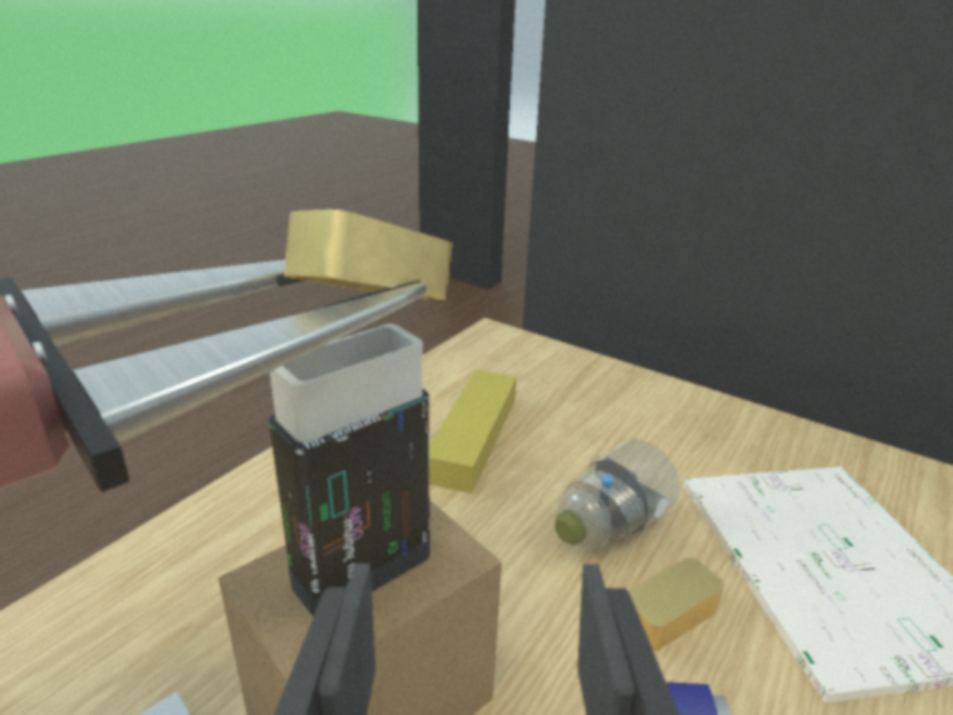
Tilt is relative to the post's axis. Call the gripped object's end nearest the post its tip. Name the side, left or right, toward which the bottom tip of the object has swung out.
left
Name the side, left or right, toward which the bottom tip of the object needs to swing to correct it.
right
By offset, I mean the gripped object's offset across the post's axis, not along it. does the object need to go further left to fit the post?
yes
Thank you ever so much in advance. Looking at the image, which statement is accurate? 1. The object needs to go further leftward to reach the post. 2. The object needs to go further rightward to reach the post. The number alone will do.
1
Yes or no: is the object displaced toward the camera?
No
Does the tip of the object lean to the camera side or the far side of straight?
It leans to the camera side, by 26°.
